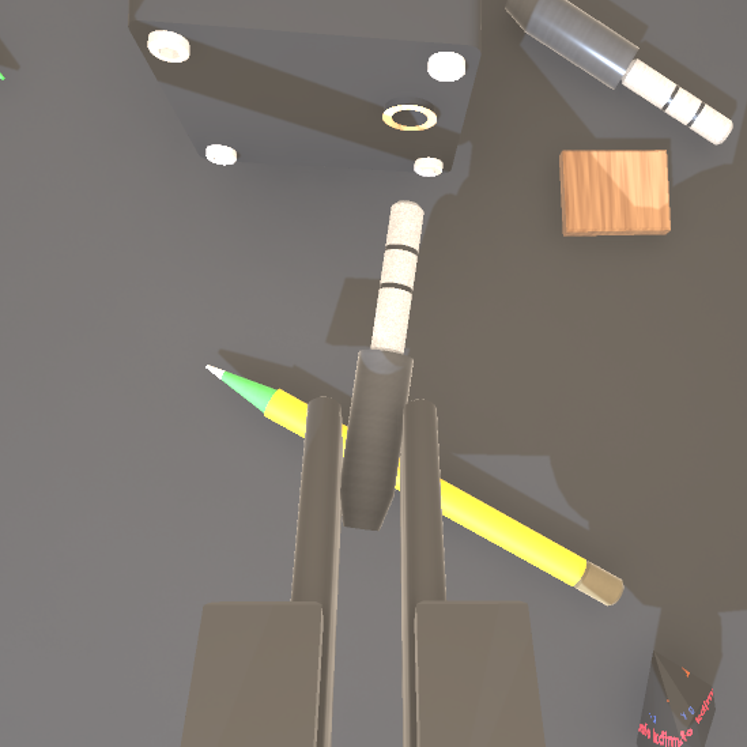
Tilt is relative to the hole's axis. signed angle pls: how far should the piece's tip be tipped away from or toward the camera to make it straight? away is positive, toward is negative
-3°
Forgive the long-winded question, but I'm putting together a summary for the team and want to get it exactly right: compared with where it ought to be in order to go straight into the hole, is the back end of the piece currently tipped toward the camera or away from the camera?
Toward
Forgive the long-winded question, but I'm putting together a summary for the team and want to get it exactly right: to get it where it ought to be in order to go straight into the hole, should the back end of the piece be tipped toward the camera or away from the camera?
Away
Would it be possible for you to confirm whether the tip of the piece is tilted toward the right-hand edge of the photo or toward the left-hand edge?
It is tilted toward the right-hand edge.
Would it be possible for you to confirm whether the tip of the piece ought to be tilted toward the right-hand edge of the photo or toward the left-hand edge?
It ought to be tilted toward the left-hand edge.
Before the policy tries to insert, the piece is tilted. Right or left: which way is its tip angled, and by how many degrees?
Right, 7 degrees
